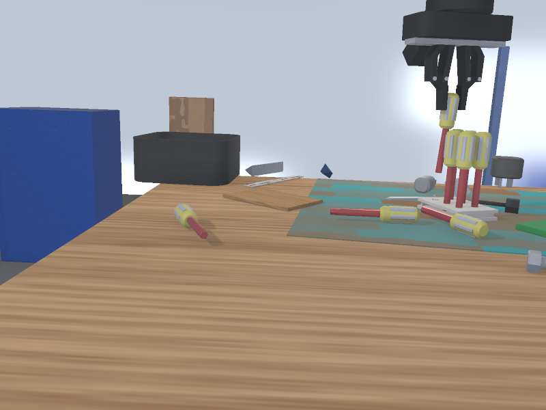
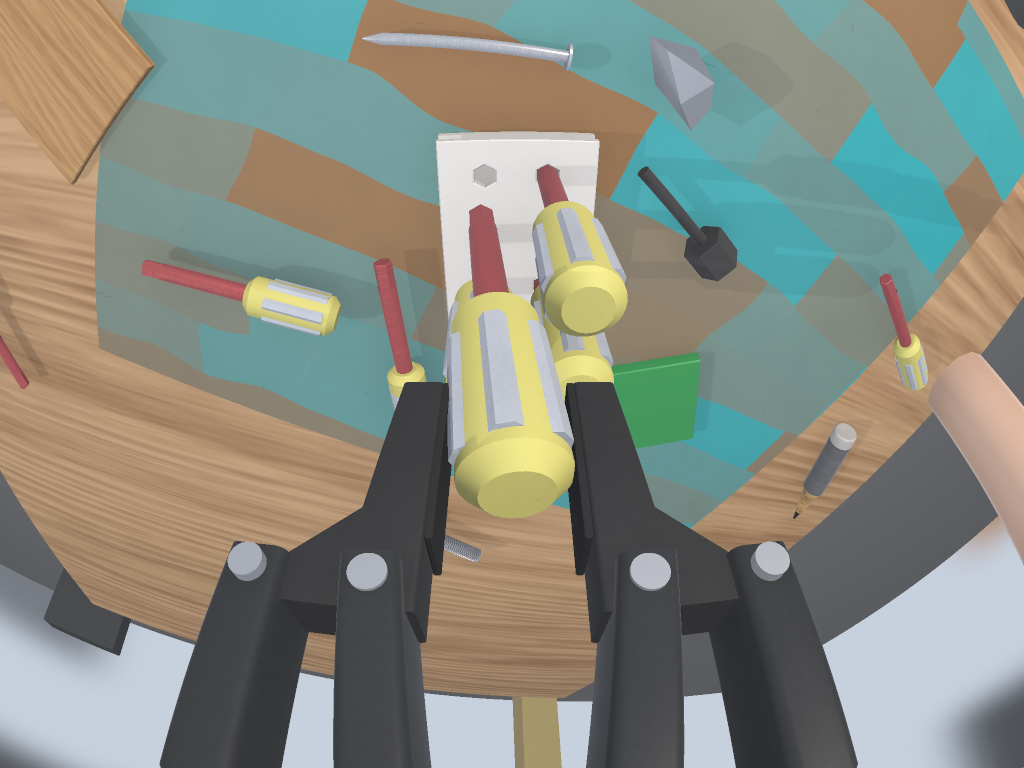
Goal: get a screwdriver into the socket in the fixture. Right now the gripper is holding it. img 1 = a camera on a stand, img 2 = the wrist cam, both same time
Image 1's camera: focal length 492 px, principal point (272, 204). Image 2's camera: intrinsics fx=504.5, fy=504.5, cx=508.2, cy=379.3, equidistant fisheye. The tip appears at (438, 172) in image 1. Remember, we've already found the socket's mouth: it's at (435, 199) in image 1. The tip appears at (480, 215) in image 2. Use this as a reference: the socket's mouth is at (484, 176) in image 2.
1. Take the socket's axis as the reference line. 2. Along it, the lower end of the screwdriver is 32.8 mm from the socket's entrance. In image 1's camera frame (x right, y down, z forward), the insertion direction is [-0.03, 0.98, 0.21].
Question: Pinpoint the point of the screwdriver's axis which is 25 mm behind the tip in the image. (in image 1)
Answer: (441, 151)
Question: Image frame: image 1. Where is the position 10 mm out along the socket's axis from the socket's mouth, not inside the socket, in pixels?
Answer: (436, 191)
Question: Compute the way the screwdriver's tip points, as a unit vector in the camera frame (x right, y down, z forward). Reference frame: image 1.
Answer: [-0.10, 0.97, 0.20]
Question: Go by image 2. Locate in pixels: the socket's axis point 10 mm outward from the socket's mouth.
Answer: (484, 186)
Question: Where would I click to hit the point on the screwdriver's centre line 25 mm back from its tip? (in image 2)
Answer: (486, 255)
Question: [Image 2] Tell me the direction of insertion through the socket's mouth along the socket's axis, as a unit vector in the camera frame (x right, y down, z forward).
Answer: [-0.03, -0.65, 0.76]
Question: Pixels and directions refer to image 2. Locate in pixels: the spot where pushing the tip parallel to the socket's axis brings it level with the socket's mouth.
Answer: (482, 179)
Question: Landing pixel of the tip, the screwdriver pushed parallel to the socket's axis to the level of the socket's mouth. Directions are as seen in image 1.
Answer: (435, 199)
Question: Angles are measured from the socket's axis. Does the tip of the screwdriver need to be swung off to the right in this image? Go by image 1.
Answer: Yes.
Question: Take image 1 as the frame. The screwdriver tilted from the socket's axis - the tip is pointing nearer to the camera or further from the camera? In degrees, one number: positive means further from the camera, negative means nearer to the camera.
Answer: -2
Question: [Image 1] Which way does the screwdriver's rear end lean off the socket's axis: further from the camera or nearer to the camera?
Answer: Further
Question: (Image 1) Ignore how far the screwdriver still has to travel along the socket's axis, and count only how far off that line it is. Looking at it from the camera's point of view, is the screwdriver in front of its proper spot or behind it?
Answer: front
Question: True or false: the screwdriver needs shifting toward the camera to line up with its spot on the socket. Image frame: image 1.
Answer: False
